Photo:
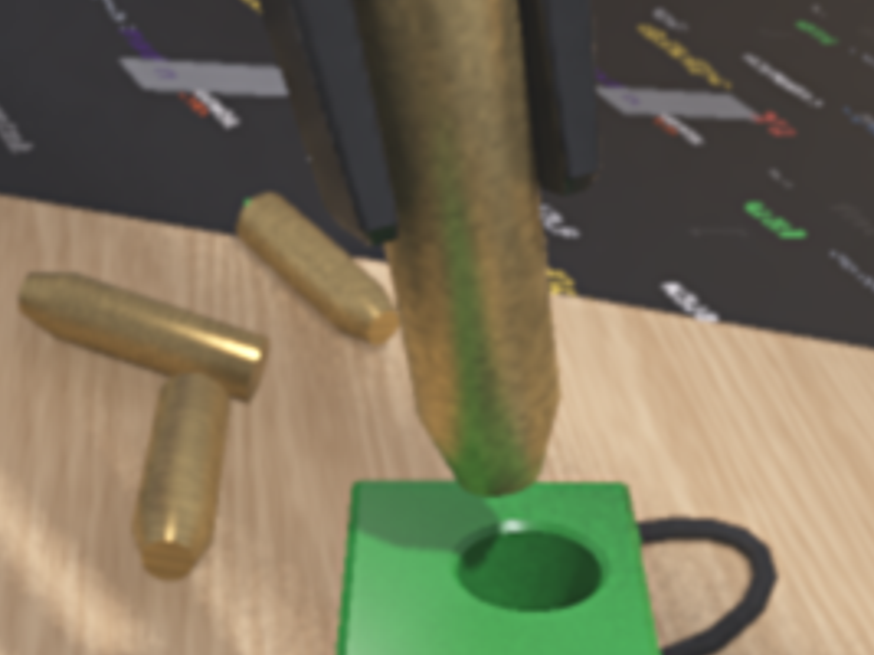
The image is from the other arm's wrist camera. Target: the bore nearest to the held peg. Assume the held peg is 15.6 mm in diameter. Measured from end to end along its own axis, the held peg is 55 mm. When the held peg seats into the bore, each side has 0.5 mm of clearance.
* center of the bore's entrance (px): [529, 564]
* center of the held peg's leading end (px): [499, 471]
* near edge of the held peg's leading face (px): [498, 497]
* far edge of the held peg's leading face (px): [500, 446]
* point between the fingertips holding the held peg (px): [461, 207]
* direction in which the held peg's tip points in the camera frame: [0.15, 0.75, 0.65]
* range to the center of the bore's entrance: 17.0 cm
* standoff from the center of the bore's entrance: 11 mm
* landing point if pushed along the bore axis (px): [496, 551]
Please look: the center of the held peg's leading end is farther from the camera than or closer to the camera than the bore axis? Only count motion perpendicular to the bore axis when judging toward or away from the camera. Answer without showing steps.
farther
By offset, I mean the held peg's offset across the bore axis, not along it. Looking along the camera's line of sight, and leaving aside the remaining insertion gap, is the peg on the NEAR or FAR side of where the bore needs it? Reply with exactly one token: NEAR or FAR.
FAR
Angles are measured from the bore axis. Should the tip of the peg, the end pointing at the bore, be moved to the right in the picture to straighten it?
No
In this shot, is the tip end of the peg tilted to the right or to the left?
It's tilted to the right.
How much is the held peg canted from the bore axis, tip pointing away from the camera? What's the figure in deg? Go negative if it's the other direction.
4
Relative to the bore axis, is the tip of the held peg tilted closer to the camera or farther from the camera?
farther
